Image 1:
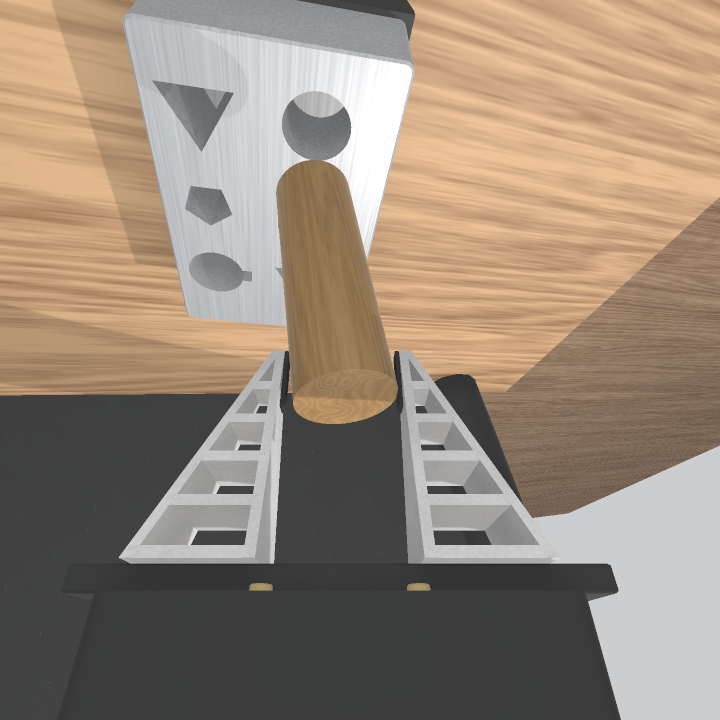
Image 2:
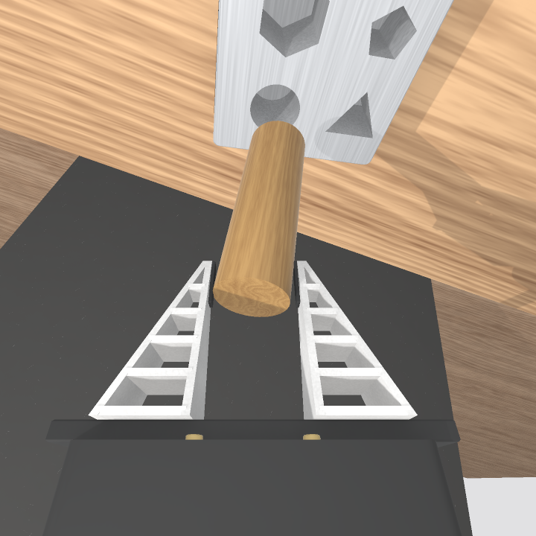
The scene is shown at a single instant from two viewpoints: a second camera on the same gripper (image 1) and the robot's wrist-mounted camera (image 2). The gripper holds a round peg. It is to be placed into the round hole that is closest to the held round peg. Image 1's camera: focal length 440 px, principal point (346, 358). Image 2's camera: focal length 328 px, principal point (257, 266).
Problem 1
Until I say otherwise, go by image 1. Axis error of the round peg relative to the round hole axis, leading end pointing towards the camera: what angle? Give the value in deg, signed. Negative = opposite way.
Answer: -1
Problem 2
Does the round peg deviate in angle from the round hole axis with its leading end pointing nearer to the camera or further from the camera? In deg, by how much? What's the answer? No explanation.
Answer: 1° further
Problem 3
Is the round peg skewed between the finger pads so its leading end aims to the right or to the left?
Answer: Left
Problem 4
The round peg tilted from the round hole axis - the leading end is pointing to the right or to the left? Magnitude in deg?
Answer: 8° left
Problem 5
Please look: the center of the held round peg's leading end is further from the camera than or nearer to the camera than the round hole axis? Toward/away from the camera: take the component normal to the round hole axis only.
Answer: Further
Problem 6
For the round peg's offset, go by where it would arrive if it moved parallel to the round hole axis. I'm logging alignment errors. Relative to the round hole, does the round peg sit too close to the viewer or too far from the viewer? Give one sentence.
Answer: It sits too far from the viewer.
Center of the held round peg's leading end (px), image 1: (313, 194)
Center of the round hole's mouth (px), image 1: (316, 128)
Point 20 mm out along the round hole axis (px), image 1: (314, 150)
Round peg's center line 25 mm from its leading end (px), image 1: (319, 231)
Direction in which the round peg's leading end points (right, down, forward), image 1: [-0.14, -0.81, 0.57]
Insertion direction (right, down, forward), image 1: [0.00, -0.82, 0.57]
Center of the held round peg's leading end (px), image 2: (277, 146)
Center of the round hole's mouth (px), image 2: (275, 109)
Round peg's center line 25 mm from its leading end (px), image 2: (272, 174)
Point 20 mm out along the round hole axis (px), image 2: (275, 126)
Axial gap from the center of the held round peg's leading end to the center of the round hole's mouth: 46.9 mm
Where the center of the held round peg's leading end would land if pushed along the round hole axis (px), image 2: (275, 103)
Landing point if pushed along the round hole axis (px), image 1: (317, 137)
